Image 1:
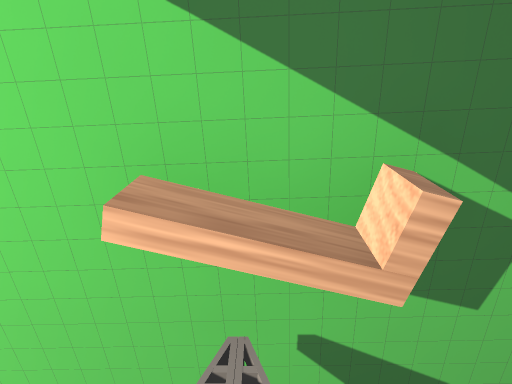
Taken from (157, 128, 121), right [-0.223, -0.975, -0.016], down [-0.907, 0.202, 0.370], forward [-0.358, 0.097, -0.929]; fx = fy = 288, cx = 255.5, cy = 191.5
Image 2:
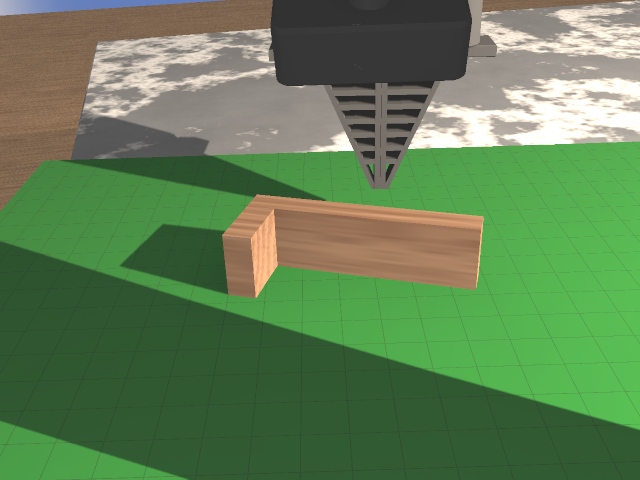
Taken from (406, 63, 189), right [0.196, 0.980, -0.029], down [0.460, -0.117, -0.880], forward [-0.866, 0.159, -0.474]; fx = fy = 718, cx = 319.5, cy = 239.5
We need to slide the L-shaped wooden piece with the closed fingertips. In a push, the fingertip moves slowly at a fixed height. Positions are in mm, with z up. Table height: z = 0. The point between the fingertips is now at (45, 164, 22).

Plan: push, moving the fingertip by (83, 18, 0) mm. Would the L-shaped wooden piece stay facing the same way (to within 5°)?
No.
